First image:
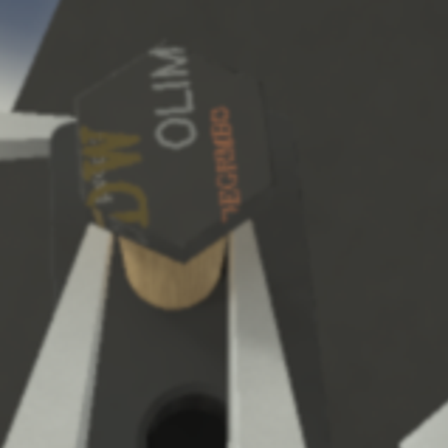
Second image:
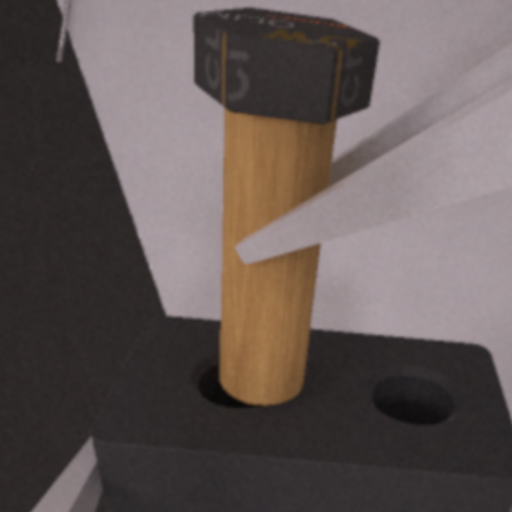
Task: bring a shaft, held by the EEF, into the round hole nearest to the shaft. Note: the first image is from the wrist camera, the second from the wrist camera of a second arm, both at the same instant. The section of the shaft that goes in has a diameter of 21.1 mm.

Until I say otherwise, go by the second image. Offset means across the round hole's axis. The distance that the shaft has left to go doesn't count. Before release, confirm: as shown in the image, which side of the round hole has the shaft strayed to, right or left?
Right
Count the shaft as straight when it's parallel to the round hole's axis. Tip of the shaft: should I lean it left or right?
Right.
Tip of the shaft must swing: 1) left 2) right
2
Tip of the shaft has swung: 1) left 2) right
1
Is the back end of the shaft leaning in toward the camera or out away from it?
toward
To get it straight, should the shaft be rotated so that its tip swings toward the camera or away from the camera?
Toward the camera
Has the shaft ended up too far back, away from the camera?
No
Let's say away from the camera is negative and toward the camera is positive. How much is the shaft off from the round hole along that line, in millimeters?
+3 mm
